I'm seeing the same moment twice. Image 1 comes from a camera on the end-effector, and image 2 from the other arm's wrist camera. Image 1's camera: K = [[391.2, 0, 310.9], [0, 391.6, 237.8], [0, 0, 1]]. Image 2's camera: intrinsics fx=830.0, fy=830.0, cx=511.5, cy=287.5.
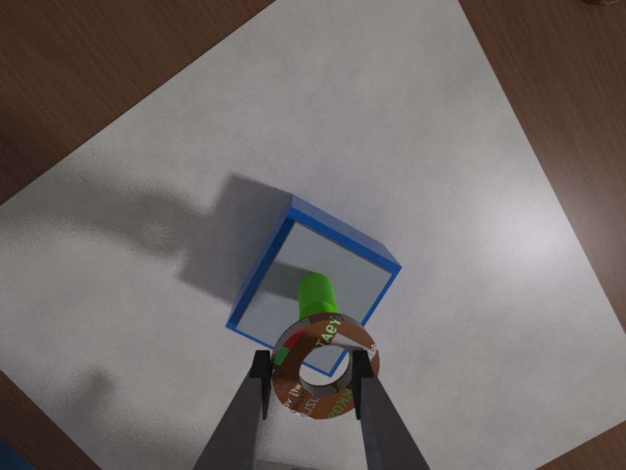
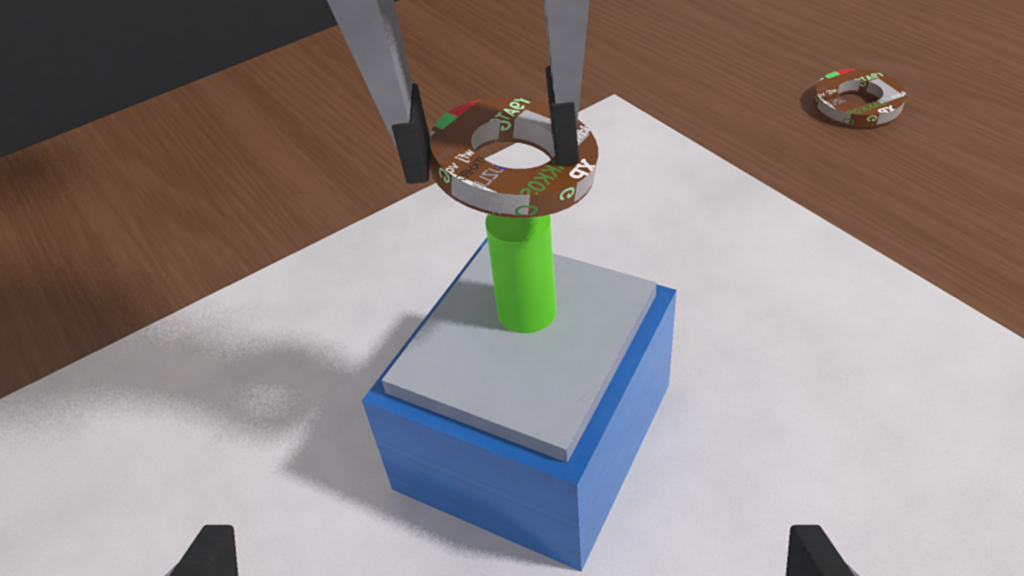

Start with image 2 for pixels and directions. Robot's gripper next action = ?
Swing the grasped workpiece's tail end 9.4° to the left, pivoting on its leading end. Shift the grasped workpiece 5.9 mm away from the viewer. Then guide it straight on.
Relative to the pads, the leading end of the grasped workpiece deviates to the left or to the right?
Left
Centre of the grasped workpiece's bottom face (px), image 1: (323,361)
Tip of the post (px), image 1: (319,320)
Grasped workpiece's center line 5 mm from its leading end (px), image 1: (326,368)
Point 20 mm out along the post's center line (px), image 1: (322,344)
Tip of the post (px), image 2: (517,220)
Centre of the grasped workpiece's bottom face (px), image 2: (512,166)
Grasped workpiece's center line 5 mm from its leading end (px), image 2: (514,148)
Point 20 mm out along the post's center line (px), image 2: (511,158)
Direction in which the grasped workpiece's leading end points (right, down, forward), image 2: [-0.08, 0.72, 0.69]
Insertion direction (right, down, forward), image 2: [0.08, 0.71, 0.70]
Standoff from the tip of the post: 22.0 mm
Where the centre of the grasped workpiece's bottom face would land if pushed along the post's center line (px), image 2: (519,234)
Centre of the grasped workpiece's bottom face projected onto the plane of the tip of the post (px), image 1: (319,332)
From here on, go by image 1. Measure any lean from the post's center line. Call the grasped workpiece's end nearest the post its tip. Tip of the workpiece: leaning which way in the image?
Left
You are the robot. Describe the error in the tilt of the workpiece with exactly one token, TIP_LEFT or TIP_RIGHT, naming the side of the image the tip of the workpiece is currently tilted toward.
TIP_LEFT
